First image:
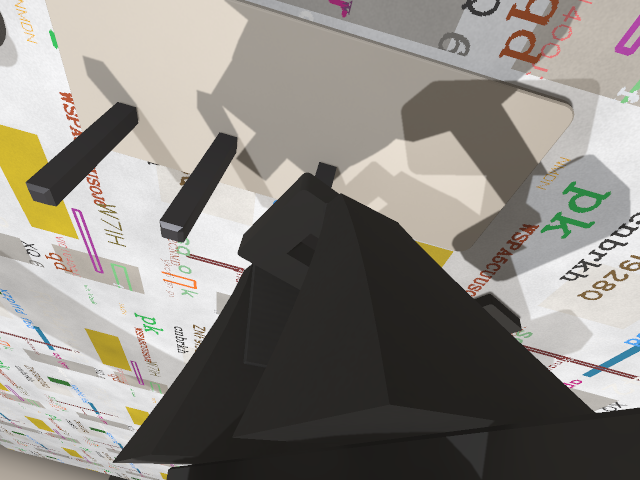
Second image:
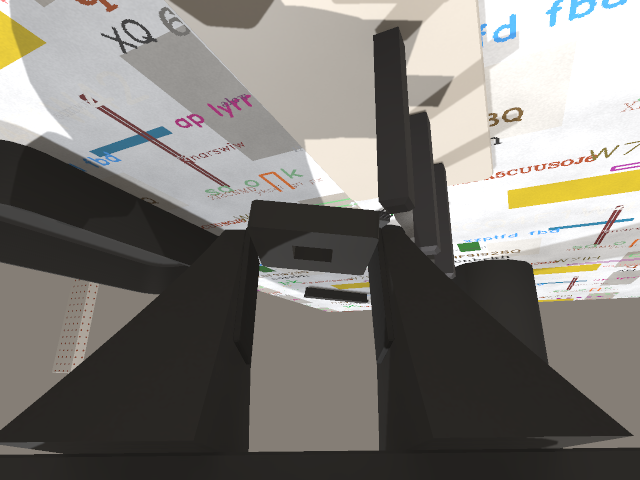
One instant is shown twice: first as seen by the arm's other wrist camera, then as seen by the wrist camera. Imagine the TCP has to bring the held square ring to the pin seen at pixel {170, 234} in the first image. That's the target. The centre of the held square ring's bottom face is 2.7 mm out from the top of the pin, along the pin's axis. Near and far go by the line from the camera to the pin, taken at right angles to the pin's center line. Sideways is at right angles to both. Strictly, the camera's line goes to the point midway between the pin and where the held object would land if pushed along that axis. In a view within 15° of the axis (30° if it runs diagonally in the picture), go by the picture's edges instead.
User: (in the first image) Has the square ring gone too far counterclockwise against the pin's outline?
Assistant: No

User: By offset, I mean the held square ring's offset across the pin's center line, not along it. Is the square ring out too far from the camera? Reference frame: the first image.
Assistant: No

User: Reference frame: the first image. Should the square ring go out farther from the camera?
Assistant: Yes

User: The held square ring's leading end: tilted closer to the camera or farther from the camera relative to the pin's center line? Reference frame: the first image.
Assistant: Farther

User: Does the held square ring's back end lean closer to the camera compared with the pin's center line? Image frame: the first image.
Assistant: Yes

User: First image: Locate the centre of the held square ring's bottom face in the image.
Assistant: [316, 234]

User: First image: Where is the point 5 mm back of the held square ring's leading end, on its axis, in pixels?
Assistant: [314, 249]

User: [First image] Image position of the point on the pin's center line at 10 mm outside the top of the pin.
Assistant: [153, 261]

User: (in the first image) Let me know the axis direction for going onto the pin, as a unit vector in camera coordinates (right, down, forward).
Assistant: [0.18, -0.71, 0.68]

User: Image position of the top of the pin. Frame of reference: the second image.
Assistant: [428, 253]

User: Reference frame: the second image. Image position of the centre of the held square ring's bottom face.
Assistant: [315, 229]

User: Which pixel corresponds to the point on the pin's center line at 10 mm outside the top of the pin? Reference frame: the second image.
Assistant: [430, 285]

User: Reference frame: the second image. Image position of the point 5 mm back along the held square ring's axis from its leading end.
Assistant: [313, 249]

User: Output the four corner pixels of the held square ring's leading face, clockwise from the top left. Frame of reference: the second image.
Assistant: [250, 198], [380, 210], [364, 253], [265, 244]

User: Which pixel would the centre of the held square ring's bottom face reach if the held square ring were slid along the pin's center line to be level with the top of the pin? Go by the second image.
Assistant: [315, 219]

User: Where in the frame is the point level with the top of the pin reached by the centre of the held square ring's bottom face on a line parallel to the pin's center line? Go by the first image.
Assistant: [318, 227]

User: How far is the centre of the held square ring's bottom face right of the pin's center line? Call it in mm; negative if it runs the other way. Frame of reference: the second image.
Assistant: -30

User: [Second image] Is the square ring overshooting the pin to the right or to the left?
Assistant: left
